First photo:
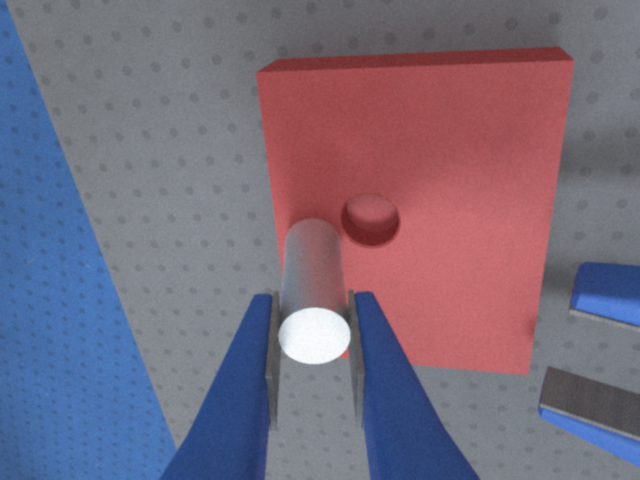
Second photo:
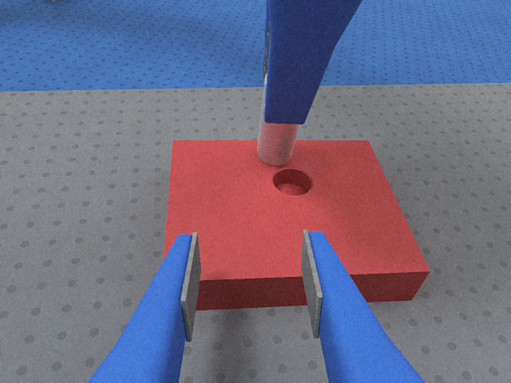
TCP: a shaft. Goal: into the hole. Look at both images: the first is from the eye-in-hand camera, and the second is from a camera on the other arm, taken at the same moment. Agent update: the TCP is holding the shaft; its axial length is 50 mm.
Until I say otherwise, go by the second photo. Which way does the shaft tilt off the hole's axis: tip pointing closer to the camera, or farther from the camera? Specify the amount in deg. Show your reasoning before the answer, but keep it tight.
Tip at [274, 150]
20 mm back along its center line: [278, 126]
If it were straight, that would be at [279, 119]
The difference has a component of 5.6 px closer to the camera
At about 1.15 px/mm, that's 5.6 / 1.15 = 4.9 mm
Its tail end leans asin(4.9 / 20) = 14° that way, so its tip points farther from the camera
So: Farther, 14°

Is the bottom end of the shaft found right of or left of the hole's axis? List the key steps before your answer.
Tip at [274, 150], hole at [292, 180]
Gap along the axis ≈ 3.8 mm
Pushed straight in, it lands at [274, 156]
Its miss has a component of 22.4 px left
Scale that way ≈ 1.89 px/mm
Offset = 22.4 / 1.89 = 11.9 mm
So: Left

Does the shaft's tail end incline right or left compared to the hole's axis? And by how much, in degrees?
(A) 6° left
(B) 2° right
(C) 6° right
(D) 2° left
B

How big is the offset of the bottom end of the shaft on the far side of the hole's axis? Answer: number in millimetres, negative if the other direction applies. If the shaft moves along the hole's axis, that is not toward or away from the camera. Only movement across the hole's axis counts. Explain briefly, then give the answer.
The second photo: tip at [274, 150], hole at [292, 180]
The first photo: tip at [312, 242], hole at [369, 221]
Let g be the gap along the axis, d the offset away from the second photo's camera, and s the offset to the right in the second photo
s ≈ -11.8 mm
In the second photo it looks 14.2 mm out along the axis: 0.74 g + 0.67 d + 0.03 s = 14.2
In the first photo it looks -16.7 mm across the axis (right is positive): -1.0 d - 0.06 s = -16.7
Solving: g = 3.9 mm, d = 17.4 mm
So: 17.4

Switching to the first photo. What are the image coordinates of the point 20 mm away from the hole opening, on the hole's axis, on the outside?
[360, 250]

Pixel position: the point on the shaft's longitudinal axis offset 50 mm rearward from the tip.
[314, 336]

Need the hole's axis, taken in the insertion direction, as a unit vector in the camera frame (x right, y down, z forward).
[0.22, -0.47, 0.85]

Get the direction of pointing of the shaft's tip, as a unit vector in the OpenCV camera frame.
[-0.02, -0.50, 0.87]

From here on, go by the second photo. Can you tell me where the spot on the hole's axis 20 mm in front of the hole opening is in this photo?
[298, 150]

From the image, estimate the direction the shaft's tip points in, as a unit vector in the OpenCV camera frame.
[-0.06, 0.52, 0.85]

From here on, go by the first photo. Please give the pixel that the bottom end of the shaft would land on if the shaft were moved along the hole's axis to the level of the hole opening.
[315, 237]
